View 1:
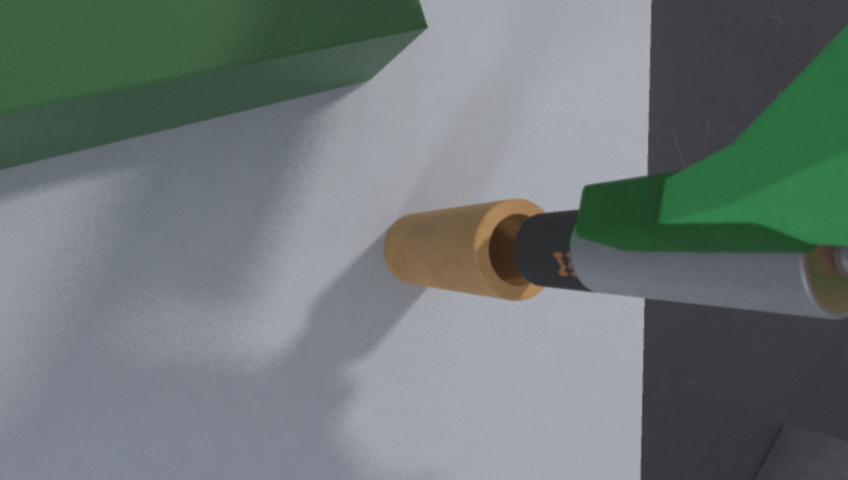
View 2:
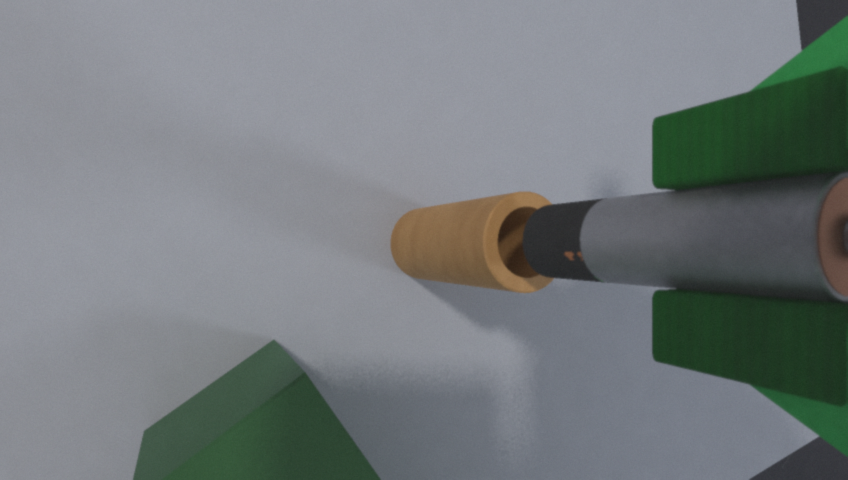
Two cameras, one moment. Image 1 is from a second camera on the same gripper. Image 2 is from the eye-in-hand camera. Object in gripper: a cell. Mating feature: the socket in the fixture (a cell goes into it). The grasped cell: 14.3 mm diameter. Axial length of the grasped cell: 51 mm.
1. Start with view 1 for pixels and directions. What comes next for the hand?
It's lined up and straight, so push it straight in.
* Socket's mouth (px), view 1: [519, 249]
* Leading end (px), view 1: [543, 249]
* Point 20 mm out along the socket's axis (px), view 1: [587, 250]
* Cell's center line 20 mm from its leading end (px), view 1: [623, 250]
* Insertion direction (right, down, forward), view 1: [-0.43, 0.00, 0.90]
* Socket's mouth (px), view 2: [527, 242]
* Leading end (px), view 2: [551, 241]
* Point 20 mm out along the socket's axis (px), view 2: [597, 241]
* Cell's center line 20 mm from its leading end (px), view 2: [632, 240]
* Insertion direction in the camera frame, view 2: [-0.43, 0.00, 0.90]
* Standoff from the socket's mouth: 7.7 mm
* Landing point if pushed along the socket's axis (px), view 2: [527, 241]
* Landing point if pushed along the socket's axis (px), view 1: [519, 249]
